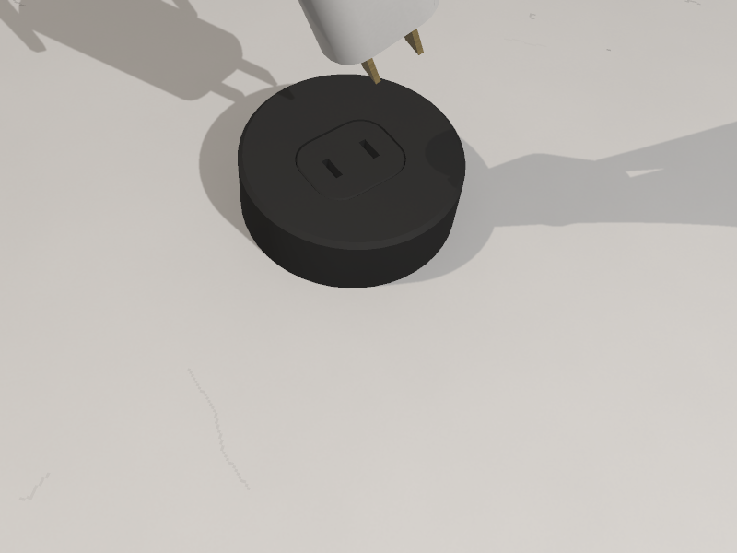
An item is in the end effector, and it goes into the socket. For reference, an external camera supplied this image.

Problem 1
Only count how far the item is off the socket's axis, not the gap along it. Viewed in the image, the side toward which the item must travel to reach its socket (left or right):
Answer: Left

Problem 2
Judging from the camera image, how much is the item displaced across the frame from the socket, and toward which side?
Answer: 8.3 mm toward the right

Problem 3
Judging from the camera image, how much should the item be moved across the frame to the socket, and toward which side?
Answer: 8.3 mm toward the left

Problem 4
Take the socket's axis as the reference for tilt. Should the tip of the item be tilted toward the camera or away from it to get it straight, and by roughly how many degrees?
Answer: Toward the camera, 12°

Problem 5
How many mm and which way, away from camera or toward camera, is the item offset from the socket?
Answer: 4.6 mm away from the camera.

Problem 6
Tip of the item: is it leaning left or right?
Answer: Right.

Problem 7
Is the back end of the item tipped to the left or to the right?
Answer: left

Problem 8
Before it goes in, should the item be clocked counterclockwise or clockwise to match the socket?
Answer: counterclockwise

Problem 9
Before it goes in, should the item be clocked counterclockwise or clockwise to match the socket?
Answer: counterclockwise

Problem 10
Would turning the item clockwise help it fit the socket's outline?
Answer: No.
